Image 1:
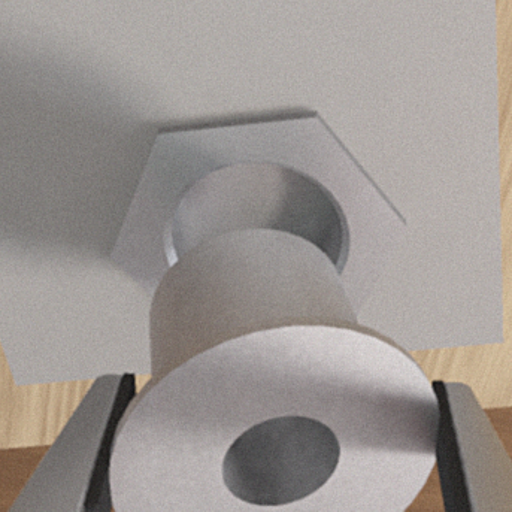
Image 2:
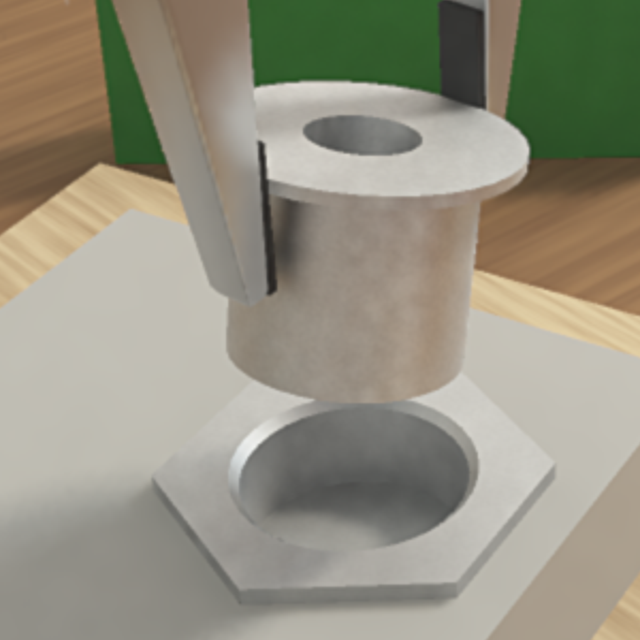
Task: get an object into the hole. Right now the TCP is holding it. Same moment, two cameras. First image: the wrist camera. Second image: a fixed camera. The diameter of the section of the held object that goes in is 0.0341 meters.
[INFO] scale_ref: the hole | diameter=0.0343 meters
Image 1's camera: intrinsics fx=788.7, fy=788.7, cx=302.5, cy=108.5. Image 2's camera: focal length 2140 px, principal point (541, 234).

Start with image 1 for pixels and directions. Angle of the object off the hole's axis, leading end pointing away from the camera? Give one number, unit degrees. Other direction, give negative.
2
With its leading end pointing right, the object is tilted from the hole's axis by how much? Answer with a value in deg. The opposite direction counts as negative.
-12
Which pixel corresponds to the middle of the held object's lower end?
(248, 312)
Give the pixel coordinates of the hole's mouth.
(256, 242)
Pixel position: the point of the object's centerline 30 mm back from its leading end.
(278, 447)
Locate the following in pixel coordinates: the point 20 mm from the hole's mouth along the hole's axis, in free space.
(249, 307)
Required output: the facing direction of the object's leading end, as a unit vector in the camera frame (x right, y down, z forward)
[-0.20, -0.40, 0.90]
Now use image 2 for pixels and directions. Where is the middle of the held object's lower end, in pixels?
(345, 349)
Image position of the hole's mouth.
(354, 469)
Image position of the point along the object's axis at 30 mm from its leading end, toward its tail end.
(361, 152)
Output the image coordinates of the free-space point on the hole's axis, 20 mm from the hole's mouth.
(346, 358)
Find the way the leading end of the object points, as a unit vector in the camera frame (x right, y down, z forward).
[-0.11, 0.92, 0.37]
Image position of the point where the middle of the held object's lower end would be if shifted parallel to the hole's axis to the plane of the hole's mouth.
(353, 469)
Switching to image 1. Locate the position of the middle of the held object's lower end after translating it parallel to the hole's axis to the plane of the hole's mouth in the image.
(256, 242)
